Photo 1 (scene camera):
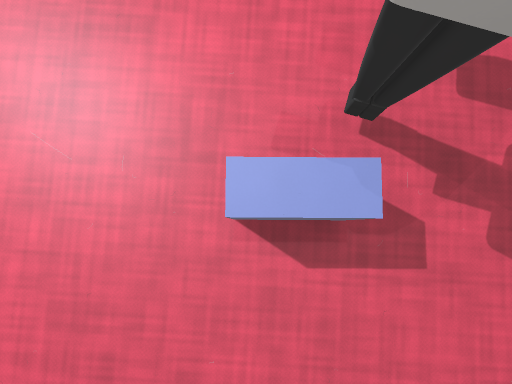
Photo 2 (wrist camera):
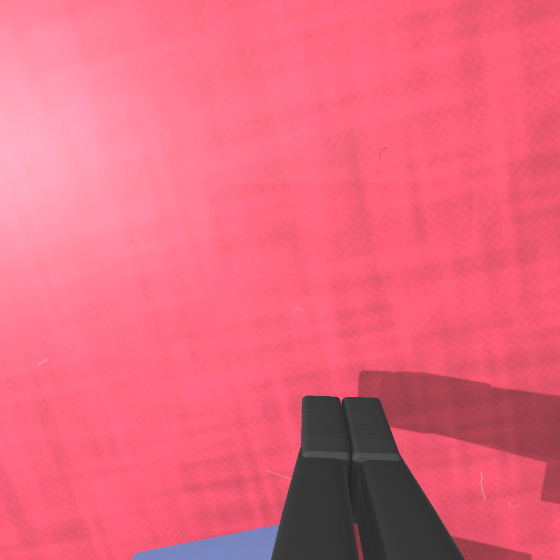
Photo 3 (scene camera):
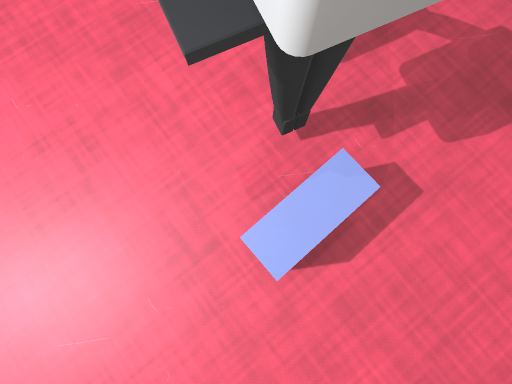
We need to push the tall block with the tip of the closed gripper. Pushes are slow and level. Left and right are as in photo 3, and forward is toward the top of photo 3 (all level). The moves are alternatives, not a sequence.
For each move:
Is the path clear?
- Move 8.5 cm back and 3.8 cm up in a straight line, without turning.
No
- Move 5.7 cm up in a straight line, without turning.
Yes
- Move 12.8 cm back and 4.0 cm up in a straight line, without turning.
No
